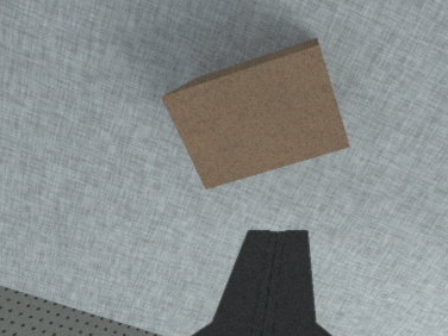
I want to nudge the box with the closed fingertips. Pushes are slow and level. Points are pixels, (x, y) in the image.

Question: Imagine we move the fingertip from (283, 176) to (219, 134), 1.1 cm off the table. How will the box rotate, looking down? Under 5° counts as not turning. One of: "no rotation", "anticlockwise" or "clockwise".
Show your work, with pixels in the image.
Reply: In the image, it goes mostly left.
The center of mass is at (264, 109). Projected to the push's height, it's at (268, 101).
The push's line passes below the center of mass.
Pushing left, below the center of mass, turns it clockwise.
Answer: clockwise
